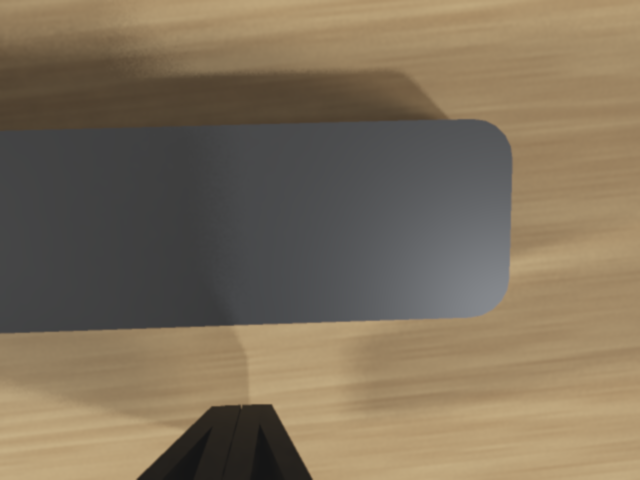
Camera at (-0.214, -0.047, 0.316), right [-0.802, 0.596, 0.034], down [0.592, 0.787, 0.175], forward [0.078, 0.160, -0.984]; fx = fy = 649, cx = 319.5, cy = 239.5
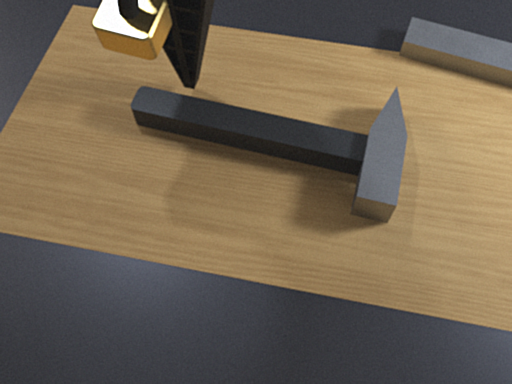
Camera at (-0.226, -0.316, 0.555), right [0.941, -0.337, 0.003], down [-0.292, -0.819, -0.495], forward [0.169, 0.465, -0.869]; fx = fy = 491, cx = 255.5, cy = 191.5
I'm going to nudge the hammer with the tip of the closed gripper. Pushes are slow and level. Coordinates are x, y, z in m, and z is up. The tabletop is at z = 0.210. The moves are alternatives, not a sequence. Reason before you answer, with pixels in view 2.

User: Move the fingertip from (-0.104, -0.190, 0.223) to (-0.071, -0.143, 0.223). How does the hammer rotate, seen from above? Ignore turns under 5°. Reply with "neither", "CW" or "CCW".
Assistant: Center of mass: (366, 157)
Path: (351, 227) to (363, 164)
Looking along the push, its line passes 0.001 m left of the center of mass.
That leaves almost no lever to turn it.
Answer: neither

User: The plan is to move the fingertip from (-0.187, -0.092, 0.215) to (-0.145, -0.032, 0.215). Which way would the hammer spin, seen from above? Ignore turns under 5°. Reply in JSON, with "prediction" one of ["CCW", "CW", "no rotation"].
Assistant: Center of mass: (366, 157)
Path: (208, 160) to (233, 94)
Looking along the push, its line passes 0.125 m left of the center of mass.
Pushing on the left turns it clockwise.
Answer: {"prediction": "CW"}

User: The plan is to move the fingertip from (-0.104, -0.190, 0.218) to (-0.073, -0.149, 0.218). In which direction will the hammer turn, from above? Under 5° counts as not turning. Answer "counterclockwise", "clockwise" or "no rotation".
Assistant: Center of mass: (366, 157)
Path: (350, 229) to (364, 174)
Looking along the push, its line passes 0.002 m right of the center of mass.
That leaves almost no lever to turn it.
Answer: no rotation
